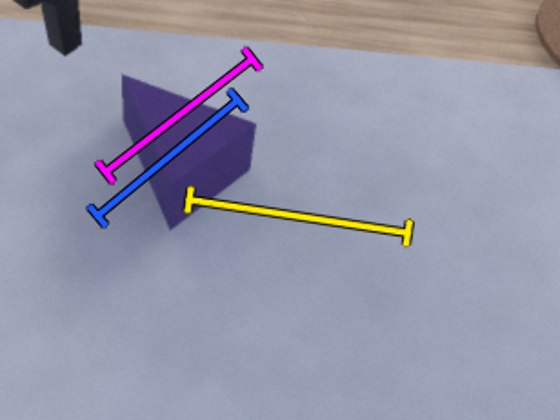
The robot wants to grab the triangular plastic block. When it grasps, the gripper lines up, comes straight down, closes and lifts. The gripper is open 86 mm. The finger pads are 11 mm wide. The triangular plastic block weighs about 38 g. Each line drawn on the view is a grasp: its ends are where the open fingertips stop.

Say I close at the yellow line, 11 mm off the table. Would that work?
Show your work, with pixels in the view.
Open fingertips: [189, 199] and [407, 232]
Way in: a finger hits the triangular plastic block at [191, 159].
Answer: No
